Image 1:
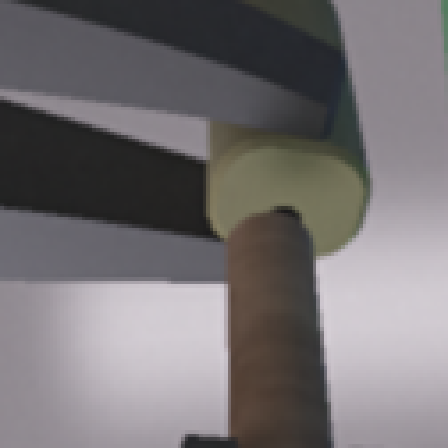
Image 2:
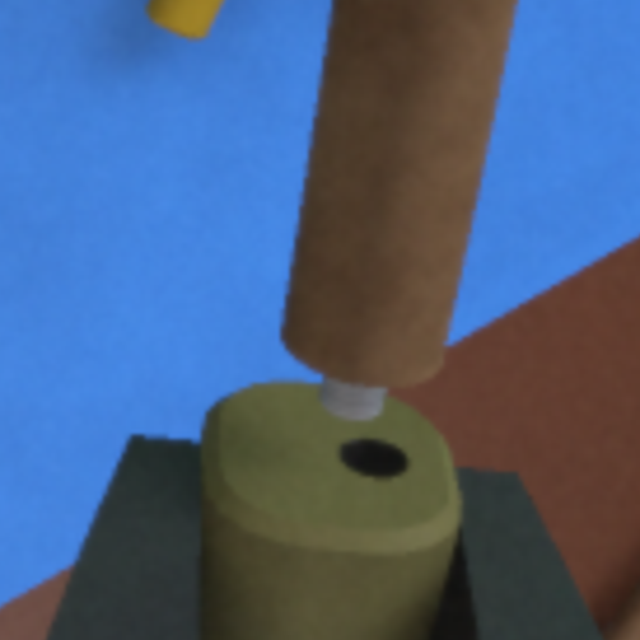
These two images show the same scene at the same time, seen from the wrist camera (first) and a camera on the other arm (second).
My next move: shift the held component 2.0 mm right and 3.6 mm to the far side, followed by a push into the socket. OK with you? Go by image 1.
Yes. It's already straight, so go ahead.
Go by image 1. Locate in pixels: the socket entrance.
(283, 222)
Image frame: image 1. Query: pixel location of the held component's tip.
(268, 227)
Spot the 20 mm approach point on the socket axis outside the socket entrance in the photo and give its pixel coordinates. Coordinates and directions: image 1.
(290, 313)
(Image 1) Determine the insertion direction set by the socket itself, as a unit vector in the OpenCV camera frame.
[0.06, -0.74, 0.67]
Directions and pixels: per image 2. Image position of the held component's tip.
(350, 403)
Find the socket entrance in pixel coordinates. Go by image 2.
(373, 457)
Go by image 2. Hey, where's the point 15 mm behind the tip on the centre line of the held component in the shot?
(386, 211)
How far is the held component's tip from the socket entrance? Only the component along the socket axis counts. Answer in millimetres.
6.1 mm
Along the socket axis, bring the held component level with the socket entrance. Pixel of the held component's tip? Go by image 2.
(336, 475)
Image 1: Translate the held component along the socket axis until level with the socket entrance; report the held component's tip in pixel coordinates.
(266, 201)
